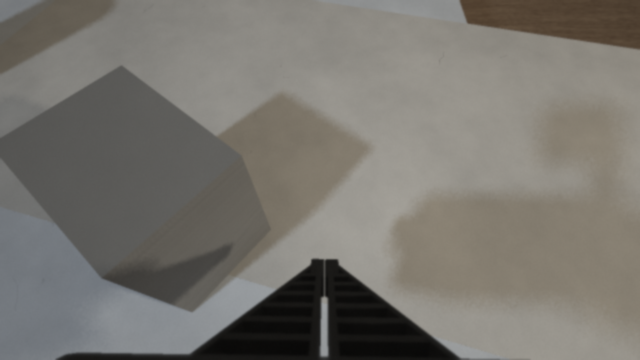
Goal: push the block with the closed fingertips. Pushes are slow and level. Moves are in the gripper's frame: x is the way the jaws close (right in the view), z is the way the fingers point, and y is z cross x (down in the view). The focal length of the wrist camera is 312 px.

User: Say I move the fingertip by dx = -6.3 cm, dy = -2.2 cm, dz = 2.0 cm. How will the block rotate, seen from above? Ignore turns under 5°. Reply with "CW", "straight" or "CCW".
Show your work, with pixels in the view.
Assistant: The push goes from (324, 267) to (188, 201).
In the view, it goes mostly left.
The center of mass is at (158, 195). Projected to the push's height, it's at (143, 180).
The push's line passes through the center of mass.
Pushing left, through the center of mass, slides it with almost no turn.
Answer: straight

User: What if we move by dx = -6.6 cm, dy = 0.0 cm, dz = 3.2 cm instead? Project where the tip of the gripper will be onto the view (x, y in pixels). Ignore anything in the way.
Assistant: (195, 236)

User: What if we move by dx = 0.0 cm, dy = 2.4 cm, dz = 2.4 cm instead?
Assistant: (324, 289)
